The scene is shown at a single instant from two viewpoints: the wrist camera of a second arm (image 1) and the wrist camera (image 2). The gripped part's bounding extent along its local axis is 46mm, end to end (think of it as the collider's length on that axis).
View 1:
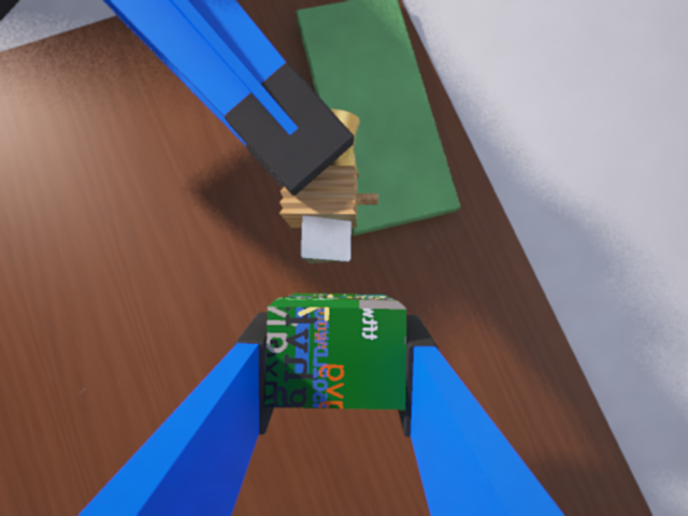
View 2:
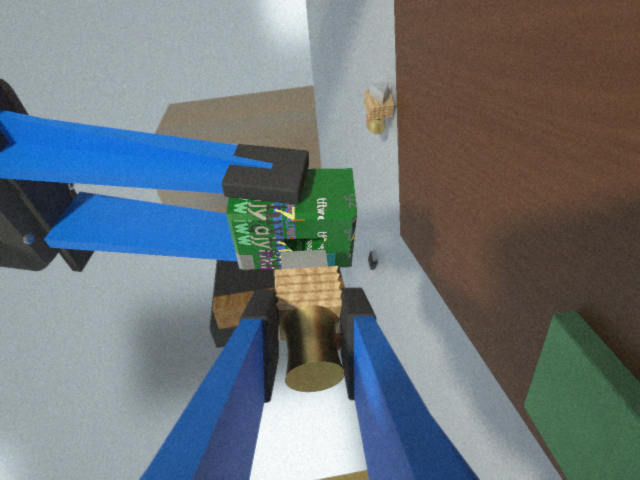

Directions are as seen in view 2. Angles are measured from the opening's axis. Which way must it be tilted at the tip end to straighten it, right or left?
right

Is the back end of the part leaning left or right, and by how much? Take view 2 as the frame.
Right, 4.6°

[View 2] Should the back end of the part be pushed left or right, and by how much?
Left, 4.6°

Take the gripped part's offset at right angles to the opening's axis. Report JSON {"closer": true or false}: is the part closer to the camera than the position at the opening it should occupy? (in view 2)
{"closer": true}

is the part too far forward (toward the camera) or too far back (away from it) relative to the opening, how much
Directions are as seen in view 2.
too far forward, 7.0 mm

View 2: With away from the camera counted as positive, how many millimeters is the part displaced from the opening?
-7.0 mm

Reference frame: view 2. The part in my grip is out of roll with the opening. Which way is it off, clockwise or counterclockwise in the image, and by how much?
Clockwise, by 2.7°.
